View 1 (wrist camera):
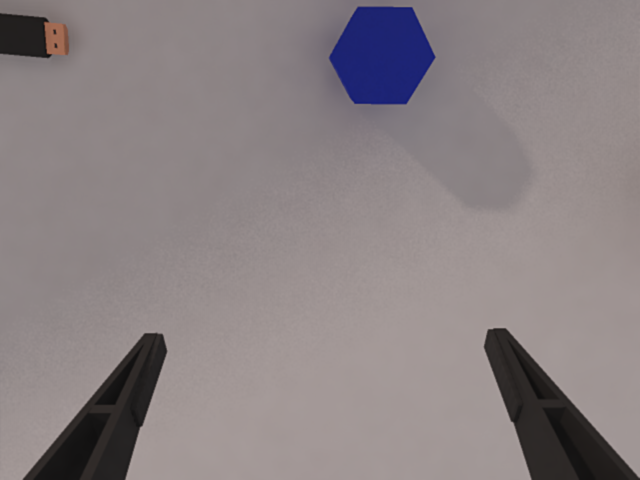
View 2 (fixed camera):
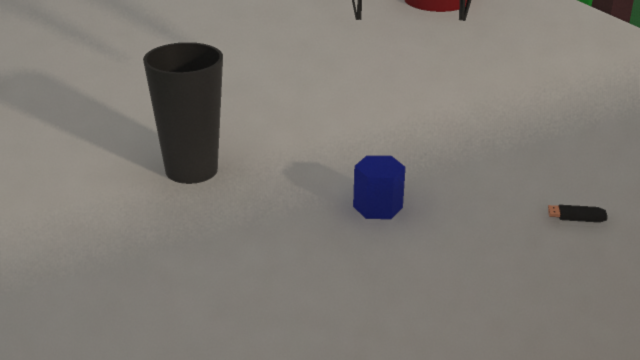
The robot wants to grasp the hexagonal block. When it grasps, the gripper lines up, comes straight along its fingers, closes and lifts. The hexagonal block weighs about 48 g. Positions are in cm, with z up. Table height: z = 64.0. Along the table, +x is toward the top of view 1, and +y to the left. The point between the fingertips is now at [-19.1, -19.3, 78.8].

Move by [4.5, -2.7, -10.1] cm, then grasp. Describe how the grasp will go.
The fingers miss it, and close on air.

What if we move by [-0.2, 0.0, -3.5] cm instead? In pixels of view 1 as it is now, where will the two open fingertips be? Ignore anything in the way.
[196, 292] and [452, 289]

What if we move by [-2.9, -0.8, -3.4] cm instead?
[224, 366] and [468, 363]

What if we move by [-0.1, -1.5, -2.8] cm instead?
[238, 298] and [504, 294]

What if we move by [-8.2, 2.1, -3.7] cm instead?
[160, 479] and [380, 476]
